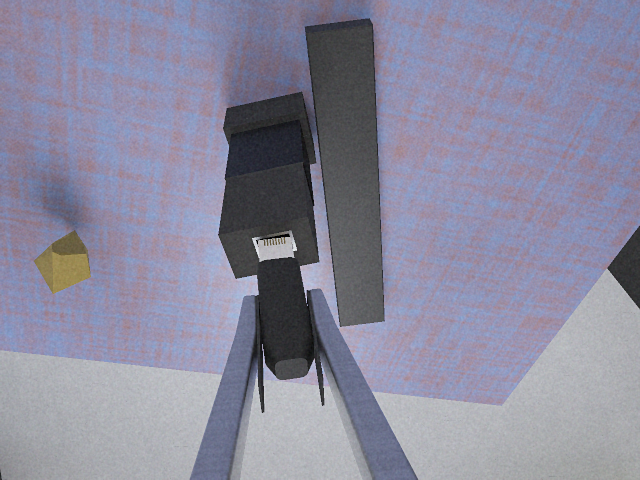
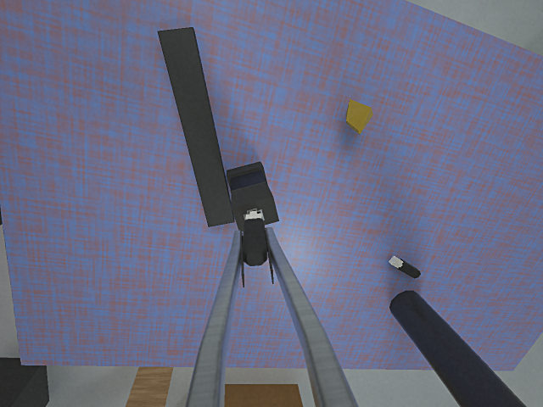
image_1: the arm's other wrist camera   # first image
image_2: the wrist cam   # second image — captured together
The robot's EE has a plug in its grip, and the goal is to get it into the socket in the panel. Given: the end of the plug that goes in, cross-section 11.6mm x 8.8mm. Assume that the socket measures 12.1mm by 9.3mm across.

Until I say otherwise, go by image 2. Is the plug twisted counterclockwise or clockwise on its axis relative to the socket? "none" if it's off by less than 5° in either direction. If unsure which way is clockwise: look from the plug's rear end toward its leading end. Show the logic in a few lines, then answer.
Across its leading end, its midline runs from (246,218) to (261,217)
Matched to the socket, that would run from (246,219) to (261,215)
So it's rolled about 10° clockwise
=> Clockwise
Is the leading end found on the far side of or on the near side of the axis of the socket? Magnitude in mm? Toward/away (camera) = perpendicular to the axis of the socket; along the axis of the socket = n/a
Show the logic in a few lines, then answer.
Image 2: leading end at (253,217), socket at (253,217)
Image 1: leading end at (274,245), socket at (274,244)
Let g be the gap along the axis, d the offset away from image 2's camera, and s the offset to the right in image 2
s ≈ 0.0 mm
In image 2 it looks 0.2 mm out along the axis: 0.42 g + 0.91 d = 0.2
In image 1 it looks 0.4 mm out along the axis: 0.61 g - 0.78 d + 0.15 s = 0.4
Solving: g = 0.6 mm, d = -0.1 mm
=> Near side, 0.1 mm
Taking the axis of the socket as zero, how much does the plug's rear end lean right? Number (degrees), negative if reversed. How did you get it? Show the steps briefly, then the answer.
Leading end at (253,217)
50 mm back along its center line: (255,254)
If it were straight, that would be at (262,254)
The difference has a component of 6.9 px left
At about 1.76 px/mm, that's 6.9 / 1.76 = 3.9 mm
Its rear end leans asin(3.9 / 50) = 4° that way, so its leading end points right
=> -4
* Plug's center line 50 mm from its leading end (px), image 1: (289,353)
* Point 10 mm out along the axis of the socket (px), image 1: (274,262)
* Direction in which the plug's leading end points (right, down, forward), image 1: [-0.15, -0.60, 0.79]
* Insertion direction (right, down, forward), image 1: [-0.07, -0.60, 0.80]
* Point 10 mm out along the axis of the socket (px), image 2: (255,223)
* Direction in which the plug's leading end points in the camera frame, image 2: [-0.08, -0.36, 0.93]
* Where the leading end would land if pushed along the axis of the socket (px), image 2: (253,217)
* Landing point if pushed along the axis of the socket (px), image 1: (274,244)
